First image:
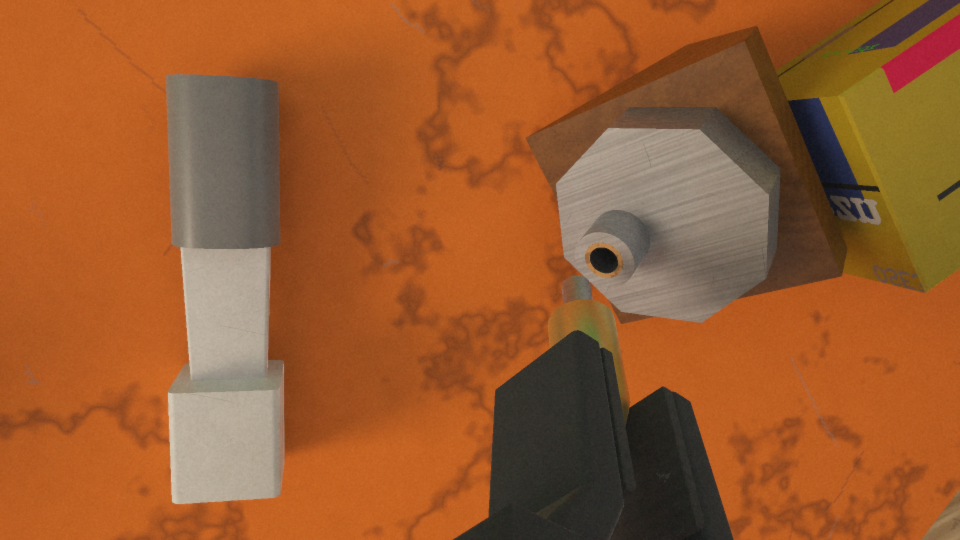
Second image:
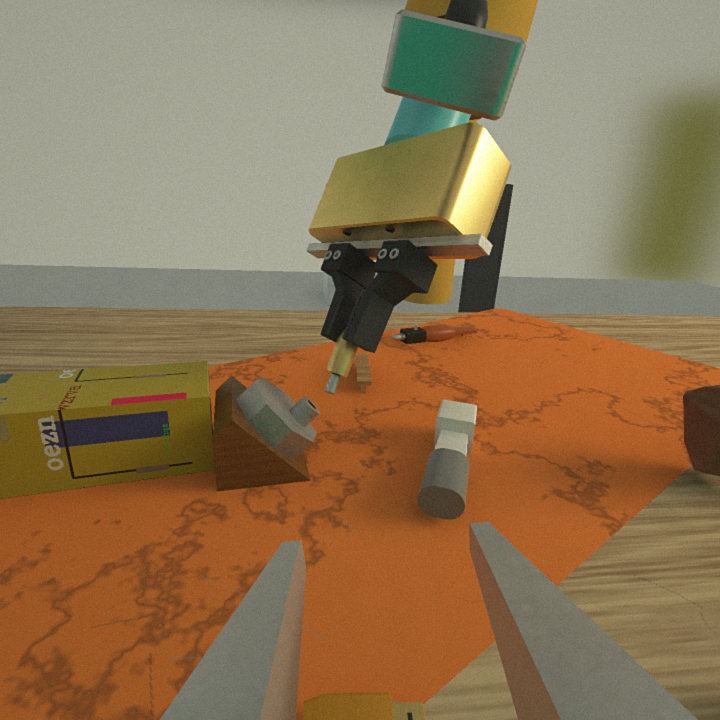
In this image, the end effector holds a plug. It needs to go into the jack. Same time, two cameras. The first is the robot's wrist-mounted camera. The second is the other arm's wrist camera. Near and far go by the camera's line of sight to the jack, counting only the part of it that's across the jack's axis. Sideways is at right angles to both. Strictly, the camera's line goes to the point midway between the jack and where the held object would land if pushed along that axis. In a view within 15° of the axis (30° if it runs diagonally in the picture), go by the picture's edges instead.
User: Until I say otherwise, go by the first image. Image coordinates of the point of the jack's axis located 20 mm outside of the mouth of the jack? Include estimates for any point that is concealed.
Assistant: [566, 312]
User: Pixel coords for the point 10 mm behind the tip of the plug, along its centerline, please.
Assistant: [580, 320]
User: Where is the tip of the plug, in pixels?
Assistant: [575, 283]
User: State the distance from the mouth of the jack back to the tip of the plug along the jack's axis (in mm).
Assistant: 11.1 mm
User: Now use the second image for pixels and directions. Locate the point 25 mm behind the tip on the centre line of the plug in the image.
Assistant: [345, 349]
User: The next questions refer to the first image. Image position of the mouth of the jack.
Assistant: [603, 260]
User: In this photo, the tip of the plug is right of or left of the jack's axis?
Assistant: left
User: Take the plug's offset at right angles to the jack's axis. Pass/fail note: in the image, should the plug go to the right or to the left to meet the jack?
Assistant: To the right
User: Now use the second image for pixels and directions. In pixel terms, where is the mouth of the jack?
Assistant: [312, 404]
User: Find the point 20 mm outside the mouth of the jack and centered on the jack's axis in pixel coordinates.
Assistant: [339, 379]
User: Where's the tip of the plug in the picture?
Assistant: [329, 393]
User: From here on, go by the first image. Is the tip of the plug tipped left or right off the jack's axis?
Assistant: left
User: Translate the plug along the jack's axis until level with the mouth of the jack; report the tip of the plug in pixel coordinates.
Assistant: [595, 256]
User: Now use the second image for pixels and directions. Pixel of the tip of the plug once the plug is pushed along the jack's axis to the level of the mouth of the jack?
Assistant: [314, 407]
